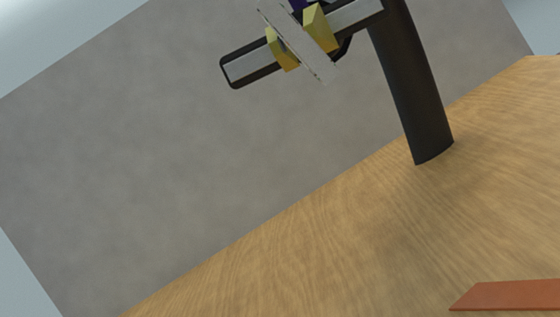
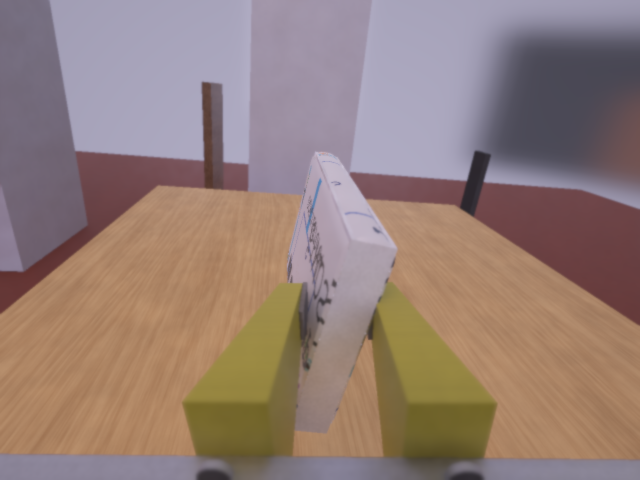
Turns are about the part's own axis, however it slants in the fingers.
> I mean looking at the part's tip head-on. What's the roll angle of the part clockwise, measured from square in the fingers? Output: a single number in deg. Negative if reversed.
-16

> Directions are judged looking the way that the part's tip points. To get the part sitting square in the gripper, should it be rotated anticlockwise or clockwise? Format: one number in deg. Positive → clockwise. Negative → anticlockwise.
-16
